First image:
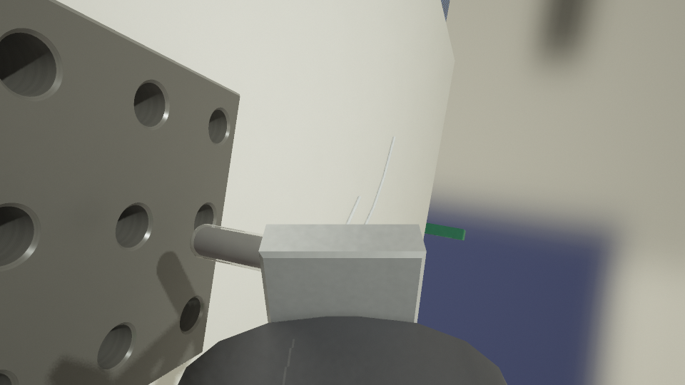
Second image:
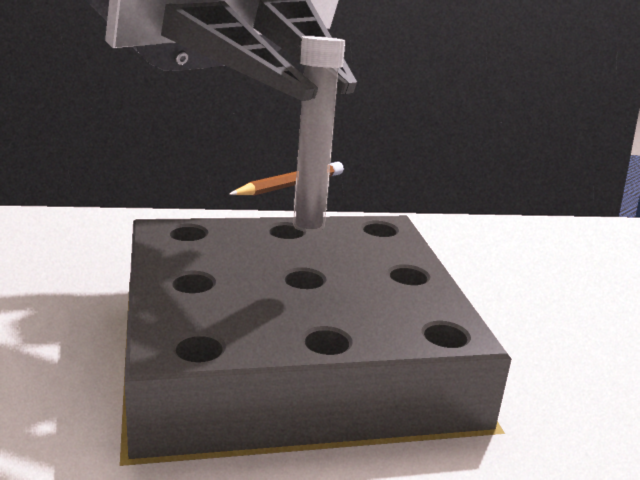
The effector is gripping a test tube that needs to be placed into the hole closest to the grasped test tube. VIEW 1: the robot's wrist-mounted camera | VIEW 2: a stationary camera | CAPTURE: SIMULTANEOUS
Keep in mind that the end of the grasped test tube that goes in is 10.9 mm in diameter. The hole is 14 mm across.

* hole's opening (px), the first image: (135, 226)
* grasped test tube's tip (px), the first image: (201, 240)
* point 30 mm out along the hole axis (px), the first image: (216, 243)
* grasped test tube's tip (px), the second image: (308, 227)
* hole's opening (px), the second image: (304, 278)
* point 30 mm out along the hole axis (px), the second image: (310, 201)
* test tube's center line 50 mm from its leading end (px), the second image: (320, 79)
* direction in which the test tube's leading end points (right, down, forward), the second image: [-0.08, 0.95, 0.32]
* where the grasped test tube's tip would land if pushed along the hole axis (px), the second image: (304, 283)
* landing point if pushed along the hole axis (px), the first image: (143, 228)
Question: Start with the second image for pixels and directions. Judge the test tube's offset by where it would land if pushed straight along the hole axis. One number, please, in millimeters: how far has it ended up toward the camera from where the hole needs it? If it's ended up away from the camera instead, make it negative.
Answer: +3.9 mm
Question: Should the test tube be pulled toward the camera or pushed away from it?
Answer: pushed
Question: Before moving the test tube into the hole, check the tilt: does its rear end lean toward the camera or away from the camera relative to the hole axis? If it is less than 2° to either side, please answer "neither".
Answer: away
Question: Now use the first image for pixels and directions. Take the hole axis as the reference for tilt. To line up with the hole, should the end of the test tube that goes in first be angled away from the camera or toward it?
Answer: toward
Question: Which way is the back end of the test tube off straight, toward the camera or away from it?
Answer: Toward the camera, by 7.6°.
